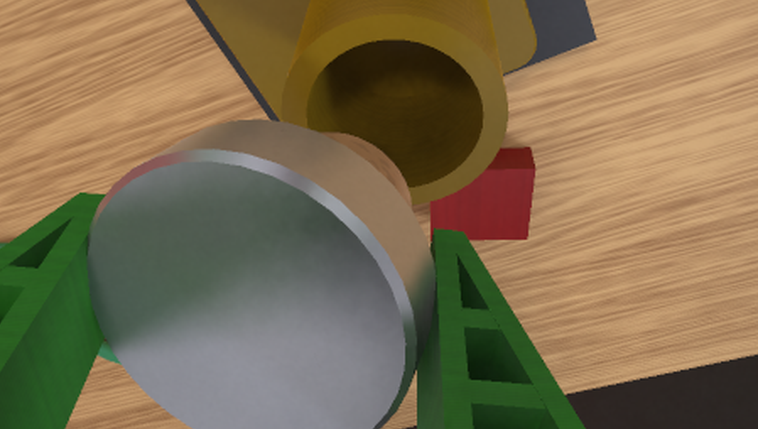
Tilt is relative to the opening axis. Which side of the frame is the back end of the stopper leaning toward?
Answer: Left
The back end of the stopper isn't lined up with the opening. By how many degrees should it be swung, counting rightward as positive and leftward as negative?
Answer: +15.9°
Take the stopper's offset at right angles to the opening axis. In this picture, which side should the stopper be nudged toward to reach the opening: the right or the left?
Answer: It should be nudged toward the right.
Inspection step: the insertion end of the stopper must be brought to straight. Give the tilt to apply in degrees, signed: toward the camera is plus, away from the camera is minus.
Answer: 13.8°
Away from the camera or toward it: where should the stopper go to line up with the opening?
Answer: Toward it
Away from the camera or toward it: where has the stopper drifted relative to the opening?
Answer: Away from it
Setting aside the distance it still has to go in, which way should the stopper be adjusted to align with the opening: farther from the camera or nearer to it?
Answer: Nearer
